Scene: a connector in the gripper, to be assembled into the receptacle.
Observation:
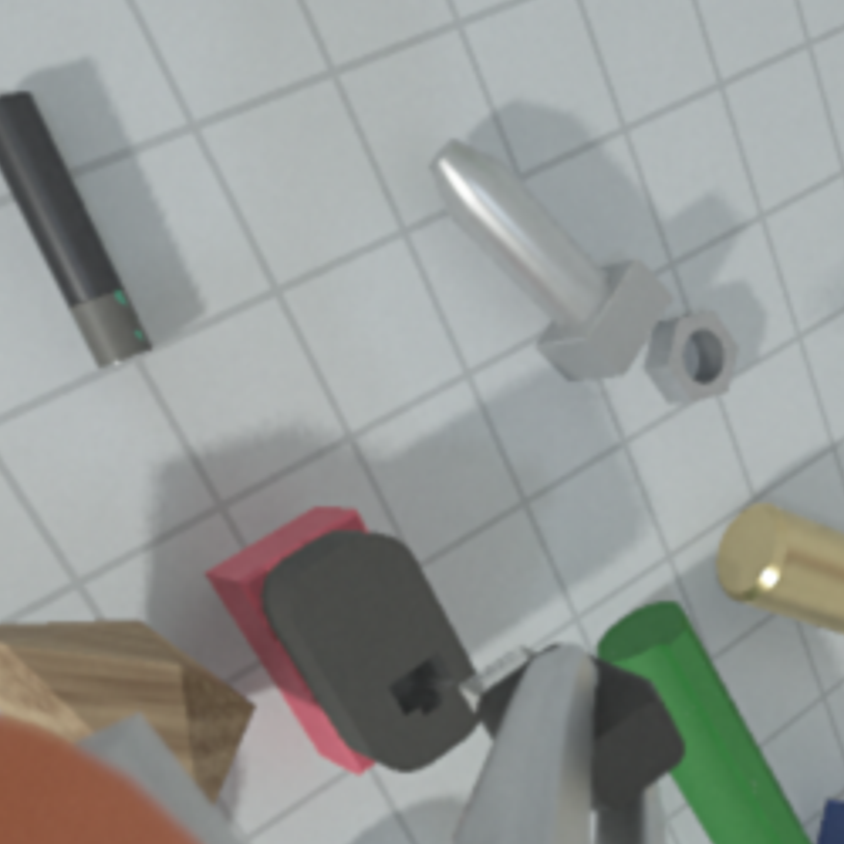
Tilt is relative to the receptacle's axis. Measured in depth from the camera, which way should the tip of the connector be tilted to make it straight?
Toward the camera
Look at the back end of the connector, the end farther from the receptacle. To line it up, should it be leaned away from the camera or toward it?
Away
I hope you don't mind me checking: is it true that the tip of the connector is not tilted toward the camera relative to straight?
Yes
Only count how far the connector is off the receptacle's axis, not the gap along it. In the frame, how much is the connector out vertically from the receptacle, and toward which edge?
4.4 mm, toward the top edge
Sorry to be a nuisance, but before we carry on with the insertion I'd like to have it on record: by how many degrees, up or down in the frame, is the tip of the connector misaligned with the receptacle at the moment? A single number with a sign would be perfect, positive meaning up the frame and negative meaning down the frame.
+5°
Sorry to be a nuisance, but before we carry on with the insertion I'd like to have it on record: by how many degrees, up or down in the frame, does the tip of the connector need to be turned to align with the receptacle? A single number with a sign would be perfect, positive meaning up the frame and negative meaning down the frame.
-5°
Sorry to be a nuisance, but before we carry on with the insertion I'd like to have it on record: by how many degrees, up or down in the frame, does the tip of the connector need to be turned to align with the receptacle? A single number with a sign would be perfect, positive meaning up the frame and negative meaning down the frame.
-5°
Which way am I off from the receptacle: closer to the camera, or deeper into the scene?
Closer to the camera.
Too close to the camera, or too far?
Too close.
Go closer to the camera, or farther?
Farther.
